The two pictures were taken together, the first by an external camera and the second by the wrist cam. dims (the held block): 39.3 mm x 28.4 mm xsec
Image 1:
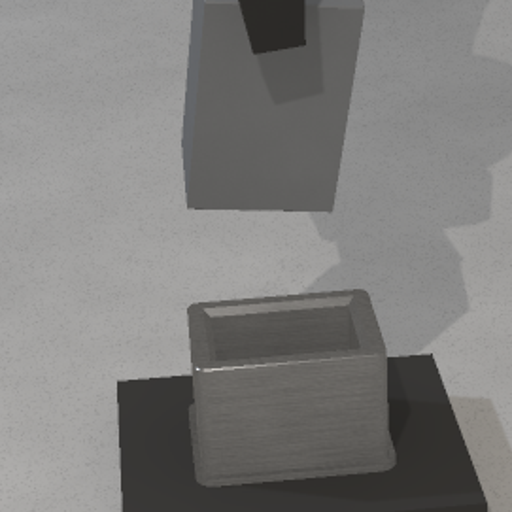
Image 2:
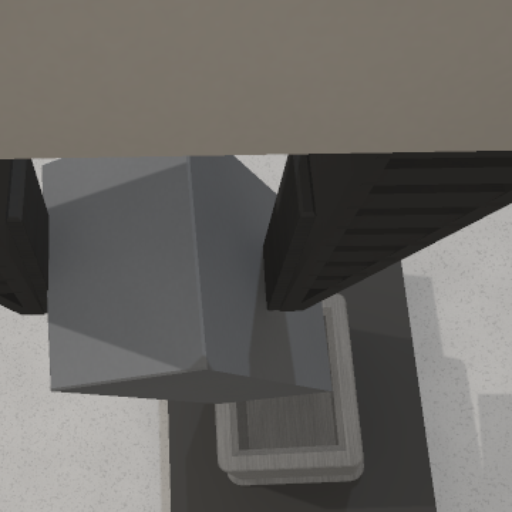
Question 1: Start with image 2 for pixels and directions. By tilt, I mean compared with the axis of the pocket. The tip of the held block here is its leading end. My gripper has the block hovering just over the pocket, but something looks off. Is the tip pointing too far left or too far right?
Too far right.
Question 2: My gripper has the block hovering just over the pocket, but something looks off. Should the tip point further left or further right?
Further left.
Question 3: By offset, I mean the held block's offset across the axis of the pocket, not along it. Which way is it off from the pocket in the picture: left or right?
Left
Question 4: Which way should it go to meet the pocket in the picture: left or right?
Right
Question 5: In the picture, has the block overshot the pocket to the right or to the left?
It has overshot to the left.
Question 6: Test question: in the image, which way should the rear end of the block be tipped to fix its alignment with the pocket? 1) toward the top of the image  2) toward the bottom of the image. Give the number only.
1
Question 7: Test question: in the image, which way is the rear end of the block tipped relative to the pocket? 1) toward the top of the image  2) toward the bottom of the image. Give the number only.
2
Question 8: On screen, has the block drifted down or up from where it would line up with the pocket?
Up
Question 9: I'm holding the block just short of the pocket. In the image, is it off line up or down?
up
